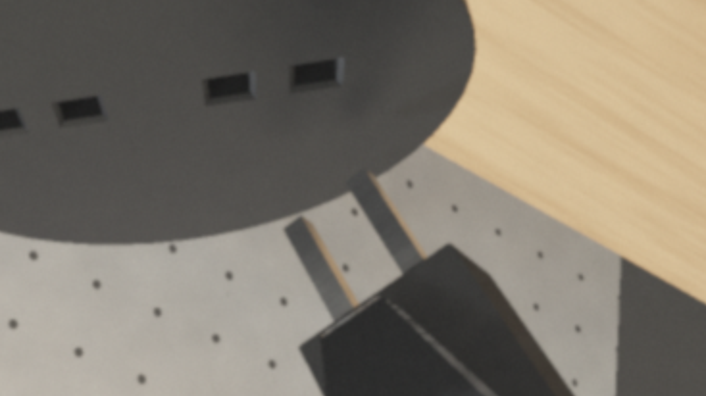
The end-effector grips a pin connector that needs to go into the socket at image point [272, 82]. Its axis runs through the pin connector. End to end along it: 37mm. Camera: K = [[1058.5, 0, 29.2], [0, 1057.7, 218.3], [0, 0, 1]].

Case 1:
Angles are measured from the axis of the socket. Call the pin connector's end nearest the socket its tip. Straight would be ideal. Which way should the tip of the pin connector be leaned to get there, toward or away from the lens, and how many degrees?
Toward the lens, 11°
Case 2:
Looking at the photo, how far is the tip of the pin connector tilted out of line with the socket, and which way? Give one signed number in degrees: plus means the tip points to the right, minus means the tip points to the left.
-16°
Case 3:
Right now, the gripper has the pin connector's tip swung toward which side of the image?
Left
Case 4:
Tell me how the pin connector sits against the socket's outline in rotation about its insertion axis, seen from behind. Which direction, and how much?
Counterclockwise, 29 degrees
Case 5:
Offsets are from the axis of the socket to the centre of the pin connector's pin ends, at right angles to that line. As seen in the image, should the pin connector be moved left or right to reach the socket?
Left
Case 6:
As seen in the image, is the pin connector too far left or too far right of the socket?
Too far right
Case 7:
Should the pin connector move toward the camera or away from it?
toward
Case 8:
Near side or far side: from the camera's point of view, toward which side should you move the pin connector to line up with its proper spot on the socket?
Near side
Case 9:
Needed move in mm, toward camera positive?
16 mm
